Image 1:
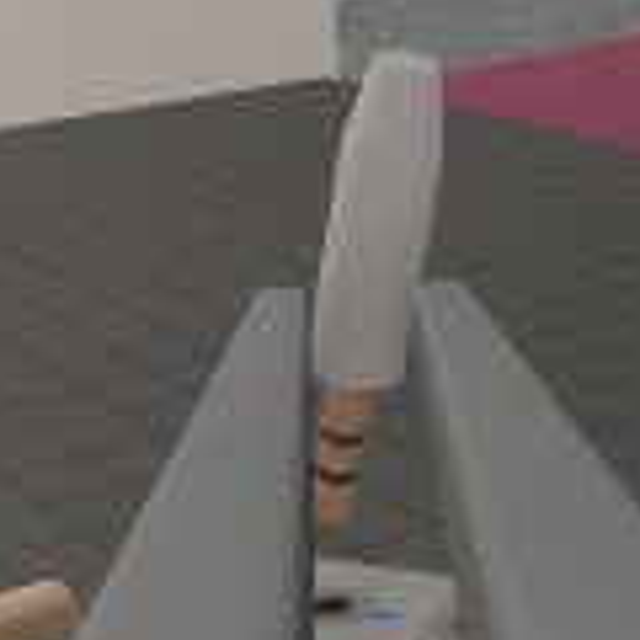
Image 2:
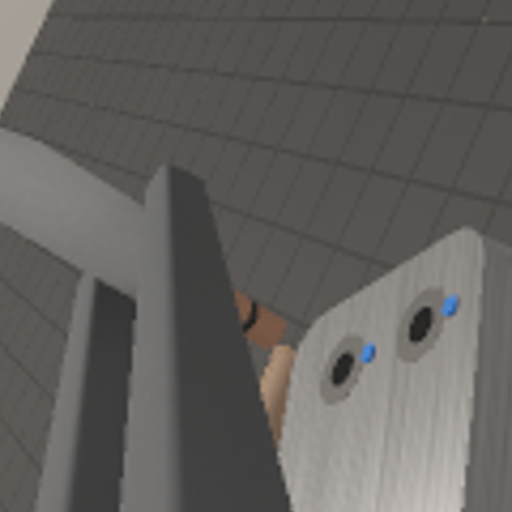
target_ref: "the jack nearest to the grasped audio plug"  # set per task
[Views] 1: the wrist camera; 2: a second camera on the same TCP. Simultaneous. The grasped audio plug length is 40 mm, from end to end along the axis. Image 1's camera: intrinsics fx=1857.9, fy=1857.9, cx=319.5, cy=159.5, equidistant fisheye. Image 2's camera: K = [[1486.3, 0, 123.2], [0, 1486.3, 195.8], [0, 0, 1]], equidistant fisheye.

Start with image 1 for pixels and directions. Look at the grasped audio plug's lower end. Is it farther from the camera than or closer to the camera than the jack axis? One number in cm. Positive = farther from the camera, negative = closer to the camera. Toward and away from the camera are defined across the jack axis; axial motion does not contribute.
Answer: 0.07

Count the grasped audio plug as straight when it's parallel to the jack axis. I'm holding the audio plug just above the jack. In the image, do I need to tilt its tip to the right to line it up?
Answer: Yes

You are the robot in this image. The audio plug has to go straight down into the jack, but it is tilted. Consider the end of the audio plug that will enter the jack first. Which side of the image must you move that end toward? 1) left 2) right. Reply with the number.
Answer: 2

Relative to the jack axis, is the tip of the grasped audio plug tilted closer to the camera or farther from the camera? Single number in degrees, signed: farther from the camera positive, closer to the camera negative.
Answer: 7
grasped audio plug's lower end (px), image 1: [327, 517]
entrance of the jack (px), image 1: [331, 607]
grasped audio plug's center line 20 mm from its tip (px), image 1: [366, 300]
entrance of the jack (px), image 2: [342, 369]
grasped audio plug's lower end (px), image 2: [275, 335]
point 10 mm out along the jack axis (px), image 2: [260, 332]
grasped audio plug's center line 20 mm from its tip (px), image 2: [125, 244]
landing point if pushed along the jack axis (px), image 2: [341, 364]
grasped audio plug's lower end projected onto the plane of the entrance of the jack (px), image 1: [331, 603]
